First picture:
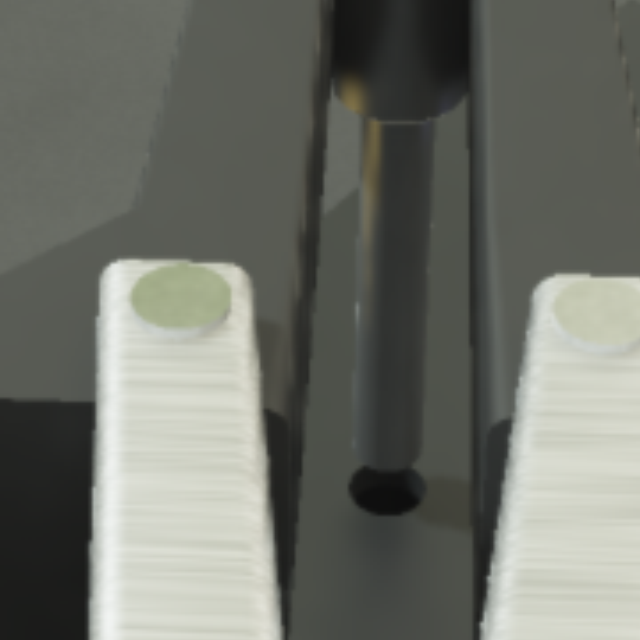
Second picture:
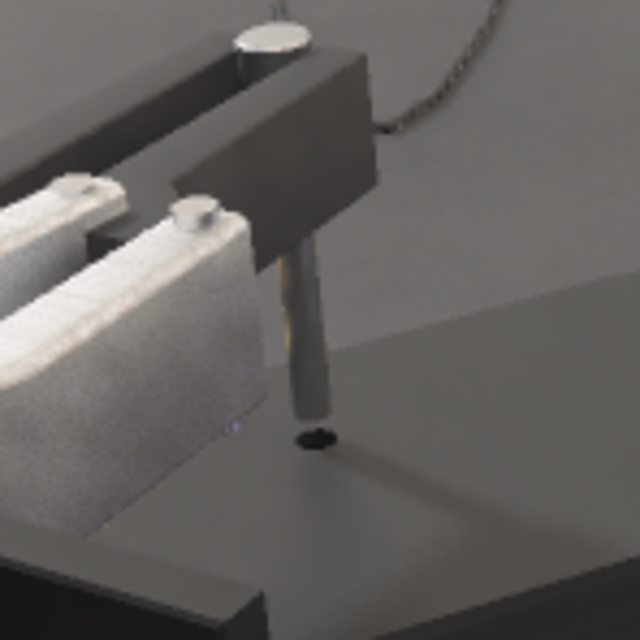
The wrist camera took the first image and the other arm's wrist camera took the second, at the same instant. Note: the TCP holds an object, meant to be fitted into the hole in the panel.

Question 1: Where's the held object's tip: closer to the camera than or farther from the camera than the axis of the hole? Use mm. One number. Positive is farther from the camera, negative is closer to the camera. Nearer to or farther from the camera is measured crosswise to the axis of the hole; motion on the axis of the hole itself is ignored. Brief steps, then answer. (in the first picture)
The first picture: bottom at (387, 446), hole at (387, 488)
The second picture: bottom at (312, 412), hole at (316, 439)
Let g be the gap along the axis, d the offset away from the first picture's camera, and s the offset to the right in the first picture
s ≈ -0.1 mm
In the first picture it looks 2.7 mm out along the axis: 0.73 g + 0.68 d = 2.7
In the second picture it looks -0.1 mm across the axis (right is positive): 0.6 d + 0.8 s = -0.1
Solving: g = 3.7 mm, d = 0.0 mm
Answer: 0.0
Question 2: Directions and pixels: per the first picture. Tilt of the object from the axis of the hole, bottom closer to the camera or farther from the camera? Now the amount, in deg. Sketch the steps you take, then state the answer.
Bottom at (387, 446)
30 mm back along its center line: (399, 82)
If it were straight, that would be at (399, 82)
The difference has a component of 0.0 px farther from the camera
At about 8.9 px/mm, that's 0.0 / 8.9 = 0.0 mm
Its back end leans asin(0.0 / 30) = 0° that way
Answer: 0°
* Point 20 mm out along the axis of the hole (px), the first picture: (395, 255)
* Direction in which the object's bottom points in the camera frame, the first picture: [-0.03, 0.91, 0.42]
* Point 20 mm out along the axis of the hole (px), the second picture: (301, 292)
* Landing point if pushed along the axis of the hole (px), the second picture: (315, 439)
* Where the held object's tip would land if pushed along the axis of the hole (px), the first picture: (386, 488)
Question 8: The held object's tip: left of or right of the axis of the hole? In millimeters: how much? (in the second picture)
Left, 0.1 mm
